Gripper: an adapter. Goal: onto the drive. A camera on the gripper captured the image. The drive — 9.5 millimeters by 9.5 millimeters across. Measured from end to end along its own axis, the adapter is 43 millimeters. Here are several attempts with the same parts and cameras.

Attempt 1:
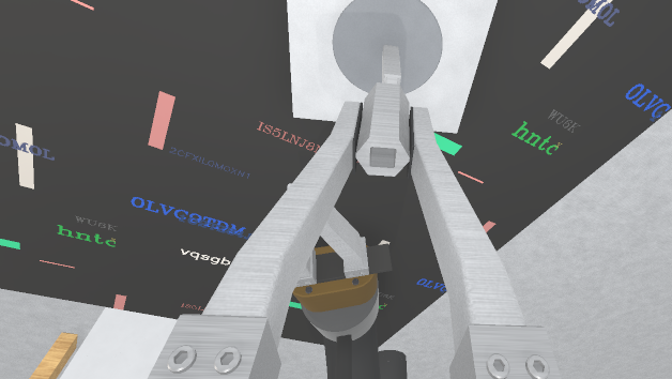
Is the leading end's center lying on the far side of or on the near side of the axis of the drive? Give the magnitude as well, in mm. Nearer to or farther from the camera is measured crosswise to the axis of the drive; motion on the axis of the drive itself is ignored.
2 mm to the near side

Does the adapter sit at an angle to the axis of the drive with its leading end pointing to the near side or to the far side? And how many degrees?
0°

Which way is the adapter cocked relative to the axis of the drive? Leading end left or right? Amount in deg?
3° right

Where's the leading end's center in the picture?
[387, 100]

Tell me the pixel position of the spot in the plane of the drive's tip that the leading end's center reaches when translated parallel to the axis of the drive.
[386, 80]

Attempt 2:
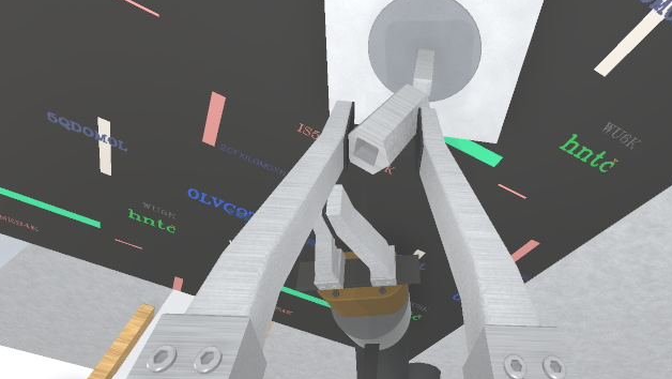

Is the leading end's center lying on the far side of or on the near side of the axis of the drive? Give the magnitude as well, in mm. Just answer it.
2 mm to the far side

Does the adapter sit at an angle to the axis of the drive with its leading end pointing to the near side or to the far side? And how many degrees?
0°

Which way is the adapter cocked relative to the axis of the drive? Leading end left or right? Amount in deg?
20° right

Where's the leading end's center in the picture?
[412, 104]

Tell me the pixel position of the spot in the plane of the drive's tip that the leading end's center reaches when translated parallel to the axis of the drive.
[414, 90]

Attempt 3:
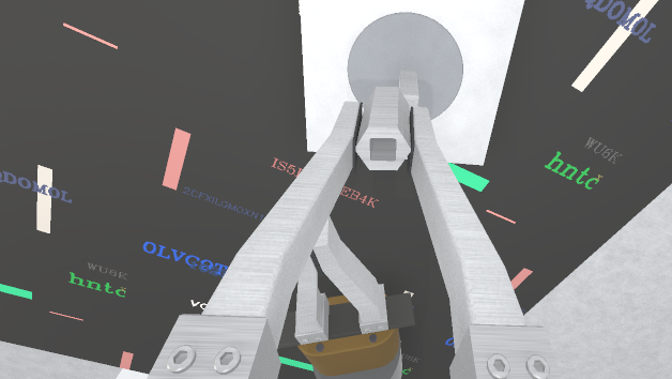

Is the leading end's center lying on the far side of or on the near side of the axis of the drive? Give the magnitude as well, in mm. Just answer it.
0 mm

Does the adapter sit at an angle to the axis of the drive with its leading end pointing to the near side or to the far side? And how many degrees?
0°

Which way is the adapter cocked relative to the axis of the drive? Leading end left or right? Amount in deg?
0°

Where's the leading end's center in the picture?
[387, 104]

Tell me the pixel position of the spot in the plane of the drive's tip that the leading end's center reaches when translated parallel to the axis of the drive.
[387, 104]
